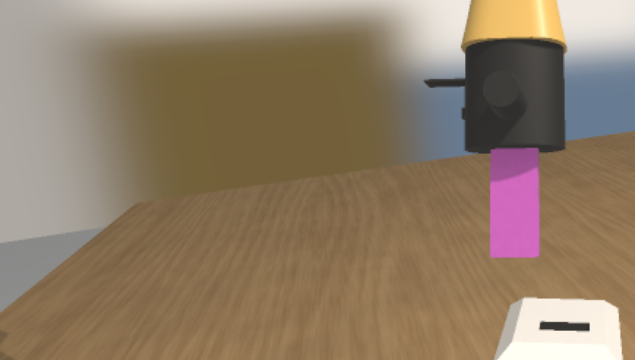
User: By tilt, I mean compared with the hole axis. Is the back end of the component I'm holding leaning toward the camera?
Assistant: No.

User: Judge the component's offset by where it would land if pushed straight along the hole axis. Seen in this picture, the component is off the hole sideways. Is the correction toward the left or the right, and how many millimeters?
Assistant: Toward the right, 5.7 mm

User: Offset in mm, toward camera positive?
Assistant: -0.9 mm
